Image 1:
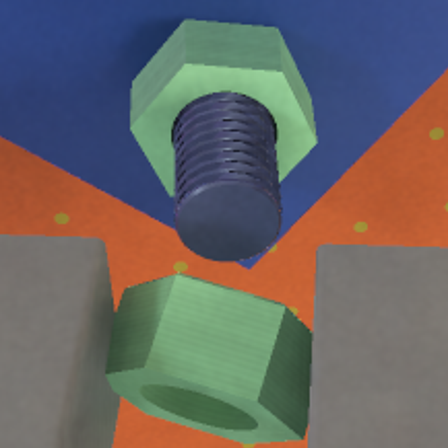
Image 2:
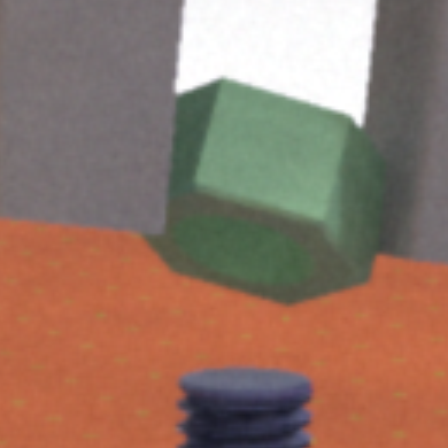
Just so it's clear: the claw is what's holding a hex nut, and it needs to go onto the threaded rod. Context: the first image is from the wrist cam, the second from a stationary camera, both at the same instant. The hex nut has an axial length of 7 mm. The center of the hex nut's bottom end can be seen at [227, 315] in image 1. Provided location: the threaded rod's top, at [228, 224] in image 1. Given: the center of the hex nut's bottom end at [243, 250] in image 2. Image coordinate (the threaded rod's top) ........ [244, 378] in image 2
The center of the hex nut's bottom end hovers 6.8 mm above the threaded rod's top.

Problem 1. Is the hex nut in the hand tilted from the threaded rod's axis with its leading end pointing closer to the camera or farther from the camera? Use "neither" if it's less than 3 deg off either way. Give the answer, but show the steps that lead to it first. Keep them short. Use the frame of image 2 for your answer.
If it were straight, the hex nut would be seen about 82° from end-on
It's seen about 113° from end-on
Its tail end leans 113 - 82 = 31° farther from the camera, so its leading end points closer to the camera
So: closer
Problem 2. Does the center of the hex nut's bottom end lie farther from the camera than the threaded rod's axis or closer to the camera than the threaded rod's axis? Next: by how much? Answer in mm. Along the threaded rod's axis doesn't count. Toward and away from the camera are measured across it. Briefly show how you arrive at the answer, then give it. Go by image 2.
Image 2: leading end at [243, 250], threaded rod at [244, 378]
Image 1: leading end at [227, 315], threaded rod at [228, 224]
Let g be the gap along the axis, d the offset away from image 2's camera, and s the offset to the right in image 2
s ≈ -0.2 mm
In image 2 it looks 7.1 mm out along the axis: 0.98 g + 0.17 d = 7.1
In image 1 it looks 6.3 mm out along the axis: 0.64 g + 0.75 d - 0.16 s = 6.3
Solving: g = 6.8 mm, d = 2.6 mm
So: farther, 2.6 mm
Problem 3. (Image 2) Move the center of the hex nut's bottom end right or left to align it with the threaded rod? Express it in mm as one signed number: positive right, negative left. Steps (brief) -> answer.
Leading end at [243, 250], threaded rod at [244, 378]
Gap along the axis ≈ 6.8 mm
Pushed straight on, it lands at [241, 370]
Its miss has a component of 3.4 px left
Scale that way ≈ 17.54 px/mm
Offset = 3.4 / 17.54 = 0.2 mm
So: 0.2
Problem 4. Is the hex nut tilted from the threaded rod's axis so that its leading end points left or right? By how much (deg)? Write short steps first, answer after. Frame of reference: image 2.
Leading end at [243, 250]
10 mm back along its center line: [286, 90]
If it were straight, that would be at [245, 67]
The difference has a component of 41.4 px right
At about 17.73 px/mm, that's 41.4 / 17.73 = 2.3 mm
Its tail end leans asin(2.3 / 10) = 13° that way, so its leading end points left
So: left, 13 deg
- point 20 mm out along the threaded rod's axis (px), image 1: [238, 435]
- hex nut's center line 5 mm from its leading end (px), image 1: [206, 383]
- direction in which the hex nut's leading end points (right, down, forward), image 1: [0.27, -0.87, 0.42]
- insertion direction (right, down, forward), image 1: [-0.08, -0.59, 0.80]
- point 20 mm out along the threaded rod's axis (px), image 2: [249, 11]
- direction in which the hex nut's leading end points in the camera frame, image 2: [-0.25, 0.95, -0.17]
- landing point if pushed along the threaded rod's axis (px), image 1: [225, 251]
